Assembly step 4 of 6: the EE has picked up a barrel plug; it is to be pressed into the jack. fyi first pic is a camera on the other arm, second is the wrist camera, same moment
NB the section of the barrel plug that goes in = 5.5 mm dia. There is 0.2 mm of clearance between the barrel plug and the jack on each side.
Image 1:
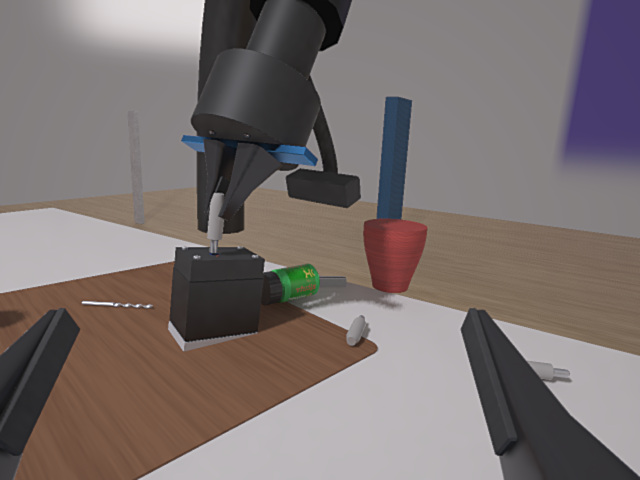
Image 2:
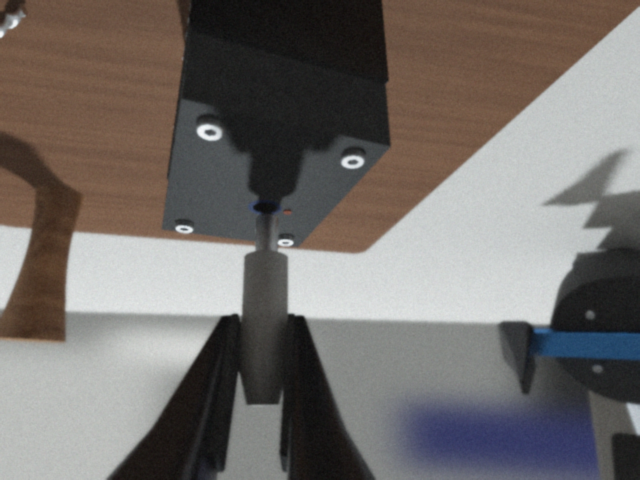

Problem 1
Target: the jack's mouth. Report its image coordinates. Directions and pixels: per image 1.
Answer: (214, 254)
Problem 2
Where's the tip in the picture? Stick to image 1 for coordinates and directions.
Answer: (213, 253)
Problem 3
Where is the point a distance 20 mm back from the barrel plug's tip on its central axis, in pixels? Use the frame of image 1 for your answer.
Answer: (215, 226)
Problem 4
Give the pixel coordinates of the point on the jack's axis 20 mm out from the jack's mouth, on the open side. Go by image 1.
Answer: (217, 227)
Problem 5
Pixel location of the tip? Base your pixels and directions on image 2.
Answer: (267, 215)
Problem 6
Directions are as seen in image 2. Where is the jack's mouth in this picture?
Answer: (264, 207)
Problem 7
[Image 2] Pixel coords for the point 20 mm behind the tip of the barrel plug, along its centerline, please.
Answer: (265, 295)
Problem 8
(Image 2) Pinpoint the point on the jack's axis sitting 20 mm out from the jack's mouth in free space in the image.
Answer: (261, 287)
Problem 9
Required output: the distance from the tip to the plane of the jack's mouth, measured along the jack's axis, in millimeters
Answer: 1.2
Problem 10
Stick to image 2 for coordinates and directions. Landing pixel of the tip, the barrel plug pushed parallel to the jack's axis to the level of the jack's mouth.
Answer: (267, 211)
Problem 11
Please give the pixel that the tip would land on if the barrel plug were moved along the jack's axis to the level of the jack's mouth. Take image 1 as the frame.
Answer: (213, 254)
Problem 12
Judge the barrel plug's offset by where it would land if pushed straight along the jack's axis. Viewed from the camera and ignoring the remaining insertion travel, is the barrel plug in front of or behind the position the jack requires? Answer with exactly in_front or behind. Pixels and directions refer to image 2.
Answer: behind
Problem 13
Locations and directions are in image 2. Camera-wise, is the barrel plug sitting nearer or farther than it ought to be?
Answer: farther
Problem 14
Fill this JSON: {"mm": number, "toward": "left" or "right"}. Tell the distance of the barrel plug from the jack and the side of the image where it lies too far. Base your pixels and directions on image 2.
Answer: {"mm": 0.7, "toward": "right"}
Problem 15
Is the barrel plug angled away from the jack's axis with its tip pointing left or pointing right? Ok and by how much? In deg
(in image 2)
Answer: 0.6° left
